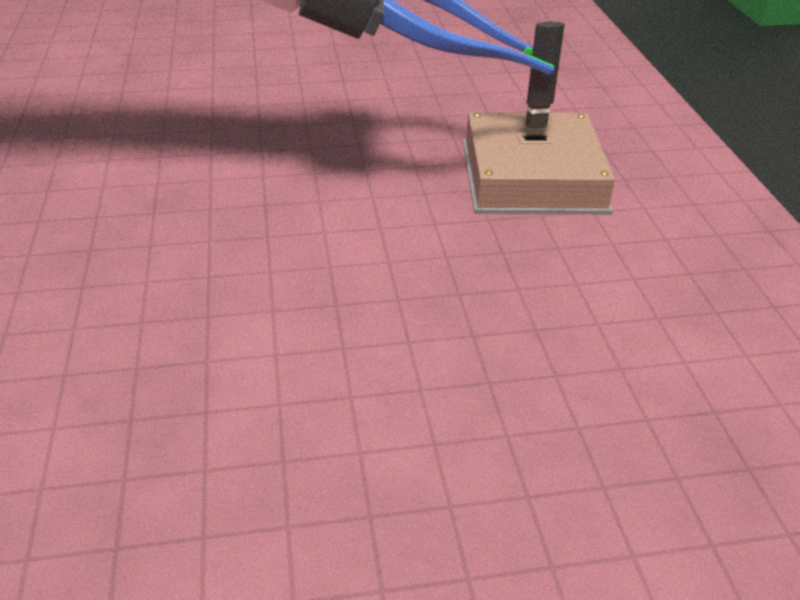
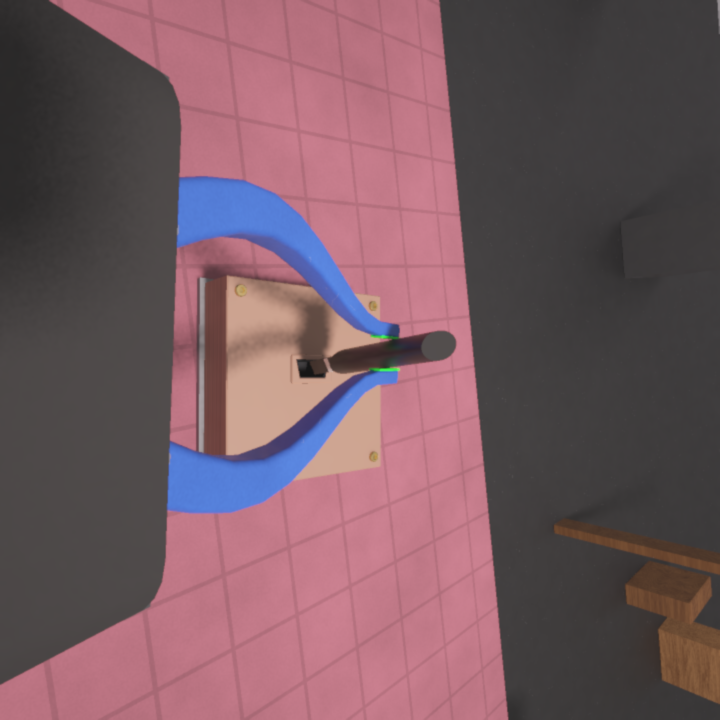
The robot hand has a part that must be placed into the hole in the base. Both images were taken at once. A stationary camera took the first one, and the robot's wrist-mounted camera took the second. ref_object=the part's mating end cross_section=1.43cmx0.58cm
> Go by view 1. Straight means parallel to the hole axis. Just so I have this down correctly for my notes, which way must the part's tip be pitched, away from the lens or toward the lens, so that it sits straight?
Away
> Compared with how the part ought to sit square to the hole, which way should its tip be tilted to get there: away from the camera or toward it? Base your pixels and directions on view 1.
Away from the camera
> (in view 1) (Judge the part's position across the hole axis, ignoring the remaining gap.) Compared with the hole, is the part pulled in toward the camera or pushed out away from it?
Pushed out
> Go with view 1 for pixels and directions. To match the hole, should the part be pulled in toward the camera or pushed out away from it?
Pulled in
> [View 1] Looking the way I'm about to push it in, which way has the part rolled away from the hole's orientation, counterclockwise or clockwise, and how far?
Counterclockwise, 12°.
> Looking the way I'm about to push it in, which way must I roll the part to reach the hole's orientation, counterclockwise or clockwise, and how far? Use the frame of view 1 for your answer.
Clockwise, 12°.
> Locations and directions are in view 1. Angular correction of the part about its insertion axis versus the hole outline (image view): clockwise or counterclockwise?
clockwise
